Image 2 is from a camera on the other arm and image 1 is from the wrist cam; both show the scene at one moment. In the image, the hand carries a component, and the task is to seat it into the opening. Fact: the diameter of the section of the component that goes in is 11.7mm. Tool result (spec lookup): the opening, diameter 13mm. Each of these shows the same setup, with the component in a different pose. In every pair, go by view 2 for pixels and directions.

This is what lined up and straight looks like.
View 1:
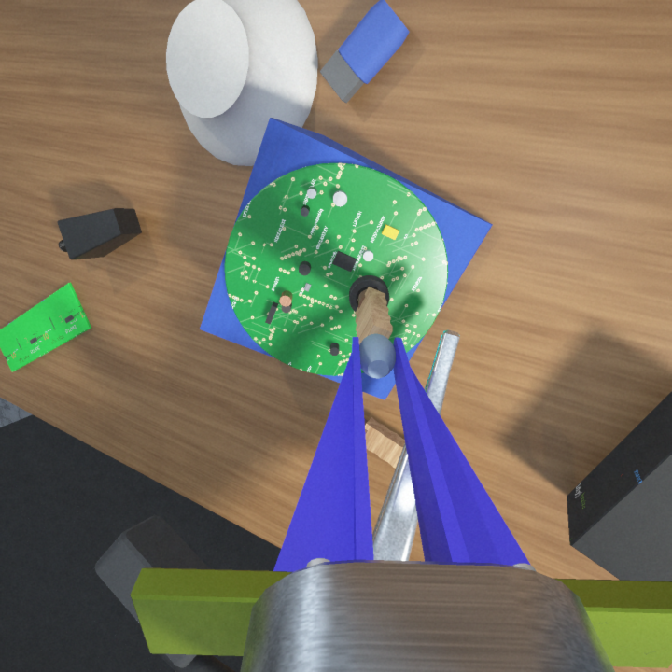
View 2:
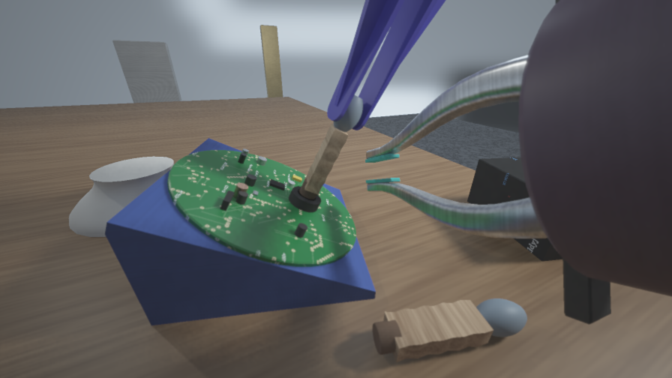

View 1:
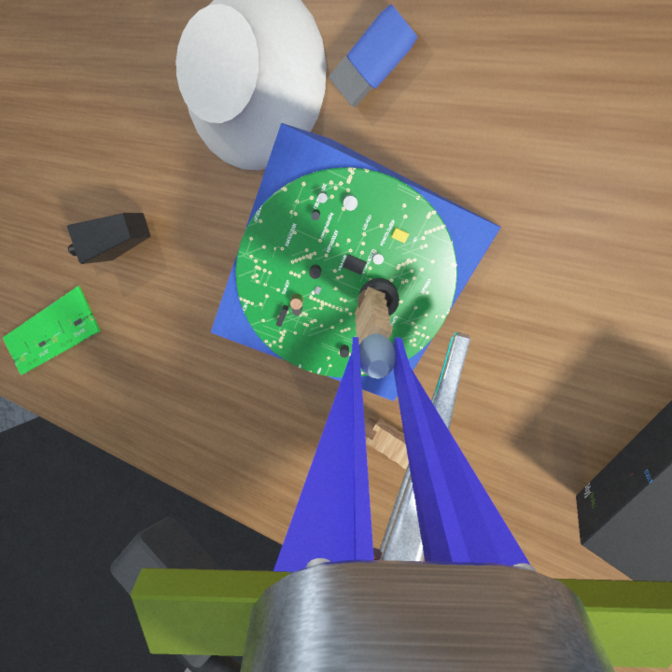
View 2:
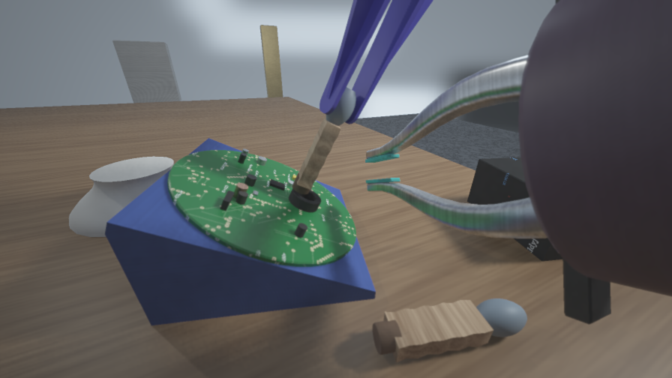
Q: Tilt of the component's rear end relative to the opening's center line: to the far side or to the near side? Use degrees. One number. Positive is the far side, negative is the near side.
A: 0
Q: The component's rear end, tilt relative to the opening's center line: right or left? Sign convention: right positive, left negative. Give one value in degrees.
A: 0
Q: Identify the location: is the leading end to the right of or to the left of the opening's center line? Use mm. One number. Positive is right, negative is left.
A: -5.6
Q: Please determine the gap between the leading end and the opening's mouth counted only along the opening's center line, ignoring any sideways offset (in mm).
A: 1.7 mm

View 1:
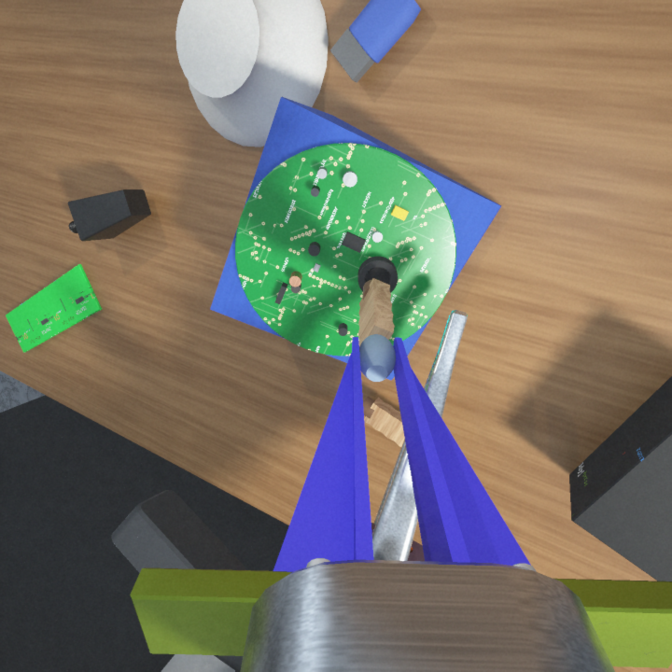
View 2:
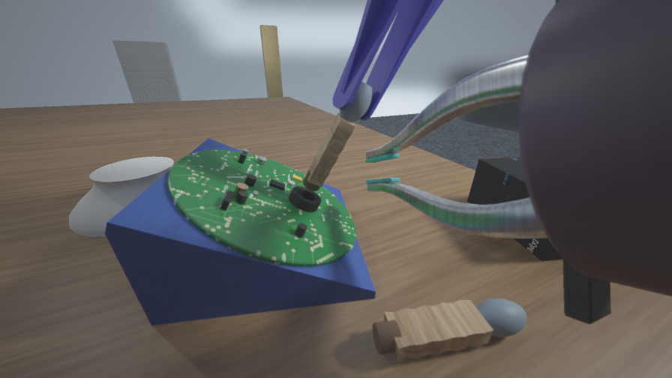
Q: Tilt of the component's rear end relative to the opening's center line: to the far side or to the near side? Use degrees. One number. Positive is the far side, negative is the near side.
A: -5
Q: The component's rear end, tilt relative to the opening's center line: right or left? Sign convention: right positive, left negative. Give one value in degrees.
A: +2
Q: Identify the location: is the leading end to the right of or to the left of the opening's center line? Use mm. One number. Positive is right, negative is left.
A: -0.6
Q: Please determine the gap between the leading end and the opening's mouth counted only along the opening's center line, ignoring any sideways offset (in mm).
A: 7.8 mm
